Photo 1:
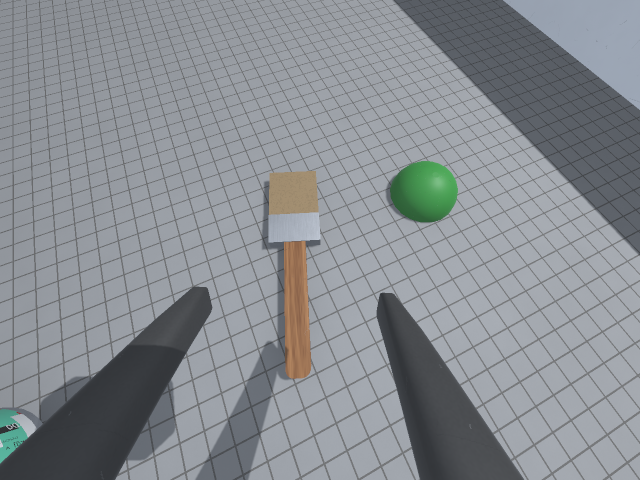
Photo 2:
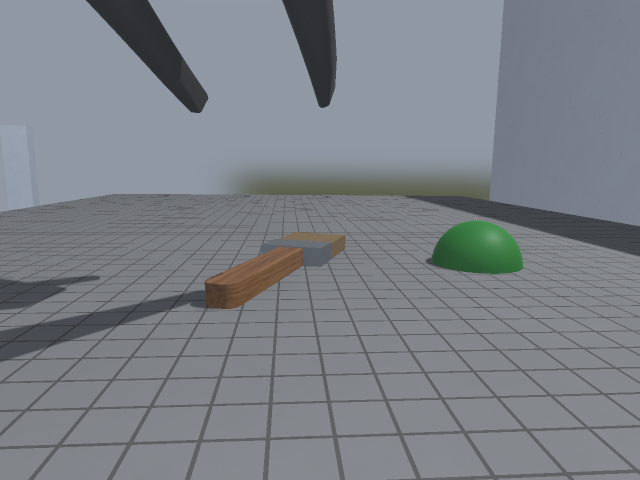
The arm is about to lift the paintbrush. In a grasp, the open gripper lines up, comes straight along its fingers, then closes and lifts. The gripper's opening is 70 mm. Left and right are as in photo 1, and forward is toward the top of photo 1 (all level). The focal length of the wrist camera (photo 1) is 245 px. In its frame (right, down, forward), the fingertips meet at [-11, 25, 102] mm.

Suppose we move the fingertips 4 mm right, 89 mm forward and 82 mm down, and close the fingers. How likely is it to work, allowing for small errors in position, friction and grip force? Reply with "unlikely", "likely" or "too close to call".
too close to call
